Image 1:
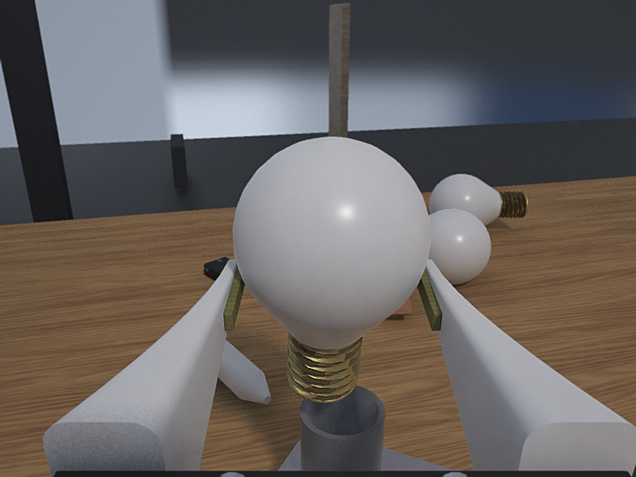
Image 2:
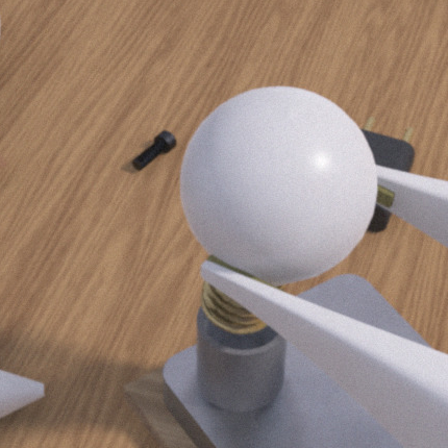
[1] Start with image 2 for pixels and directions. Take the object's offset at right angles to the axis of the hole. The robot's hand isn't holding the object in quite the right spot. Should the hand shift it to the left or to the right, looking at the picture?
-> It should shift it to the right.
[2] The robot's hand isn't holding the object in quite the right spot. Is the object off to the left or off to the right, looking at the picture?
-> It's off to the left.
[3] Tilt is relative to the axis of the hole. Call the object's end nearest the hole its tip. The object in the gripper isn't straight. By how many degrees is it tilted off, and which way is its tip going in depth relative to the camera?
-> 3.6°, tip away from the camera
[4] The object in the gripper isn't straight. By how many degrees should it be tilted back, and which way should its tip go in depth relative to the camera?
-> 3.6°, tip toward the camera
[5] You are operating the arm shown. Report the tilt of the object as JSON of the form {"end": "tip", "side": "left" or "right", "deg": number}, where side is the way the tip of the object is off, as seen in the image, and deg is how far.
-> {"end": "tip", "side": "left", "deg": 10.6}
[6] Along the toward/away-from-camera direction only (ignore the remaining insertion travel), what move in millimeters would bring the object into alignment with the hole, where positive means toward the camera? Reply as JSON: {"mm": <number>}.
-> {"mm": -7}
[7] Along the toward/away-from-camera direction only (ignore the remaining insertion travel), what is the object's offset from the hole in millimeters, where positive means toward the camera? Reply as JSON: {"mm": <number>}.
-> {"mm": 7}
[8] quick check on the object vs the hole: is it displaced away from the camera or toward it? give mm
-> toward the camera, 7 mm
